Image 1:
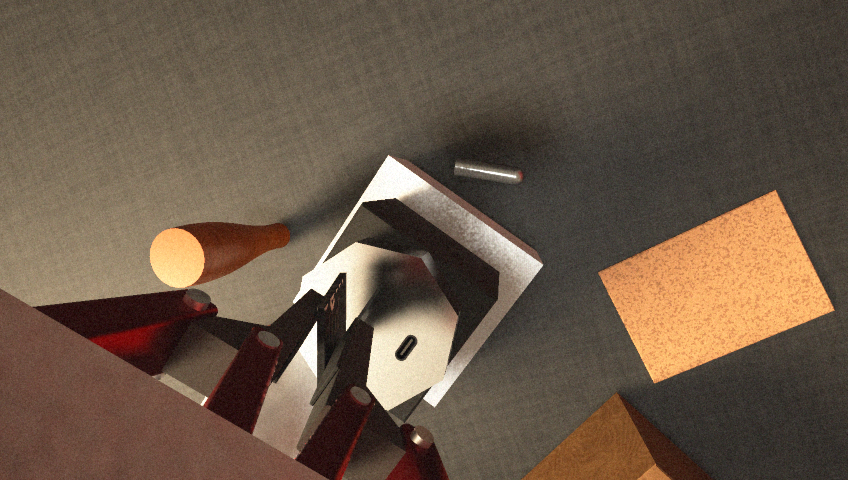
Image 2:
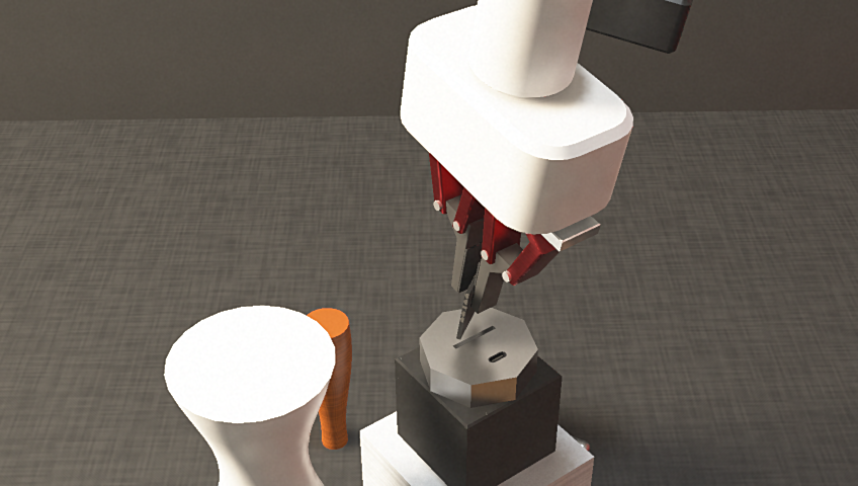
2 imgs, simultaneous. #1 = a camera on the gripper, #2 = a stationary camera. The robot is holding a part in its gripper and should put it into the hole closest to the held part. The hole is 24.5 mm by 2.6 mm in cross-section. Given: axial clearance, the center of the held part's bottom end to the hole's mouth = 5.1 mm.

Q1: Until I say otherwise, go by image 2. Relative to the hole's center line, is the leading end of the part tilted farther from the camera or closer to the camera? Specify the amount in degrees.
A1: Farther, 7°

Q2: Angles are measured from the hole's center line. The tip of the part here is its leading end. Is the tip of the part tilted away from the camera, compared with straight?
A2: Yes
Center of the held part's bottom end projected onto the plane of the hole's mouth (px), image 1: (348, 304)
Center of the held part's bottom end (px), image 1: (343, 308)

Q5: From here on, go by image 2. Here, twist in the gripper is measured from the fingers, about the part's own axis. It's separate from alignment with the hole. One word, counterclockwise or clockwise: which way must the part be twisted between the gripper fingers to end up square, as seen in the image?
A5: clockwise

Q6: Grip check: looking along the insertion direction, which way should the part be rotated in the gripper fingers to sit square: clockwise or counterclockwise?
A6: Clockwise
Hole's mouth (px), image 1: (362, 316)
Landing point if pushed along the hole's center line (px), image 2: (467, 330)
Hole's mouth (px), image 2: (474, 337)
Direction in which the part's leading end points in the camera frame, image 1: [0.00, -0.21, 0.98]

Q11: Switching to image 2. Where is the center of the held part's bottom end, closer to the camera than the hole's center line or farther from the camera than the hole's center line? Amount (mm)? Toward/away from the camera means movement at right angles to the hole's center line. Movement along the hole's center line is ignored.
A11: Farther, 5 mm
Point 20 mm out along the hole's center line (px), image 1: (342, 335)
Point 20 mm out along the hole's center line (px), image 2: (475, 305)
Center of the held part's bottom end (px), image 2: (467, 322)

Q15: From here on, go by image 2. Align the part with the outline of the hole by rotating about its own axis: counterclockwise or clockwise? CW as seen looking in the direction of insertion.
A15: Clockwise

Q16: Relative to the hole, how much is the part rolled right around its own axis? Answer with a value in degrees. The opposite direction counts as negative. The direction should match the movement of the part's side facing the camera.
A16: +32
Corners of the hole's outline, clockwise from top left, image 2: (452, 345), (492, 325), (496, 328), (455, 348)

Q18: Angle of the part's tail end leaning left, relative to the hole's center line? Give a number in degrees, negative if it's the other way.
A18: -7
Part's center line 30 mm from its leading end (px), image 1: (322, 349)
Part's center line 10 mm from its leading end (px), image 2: (470, 308)
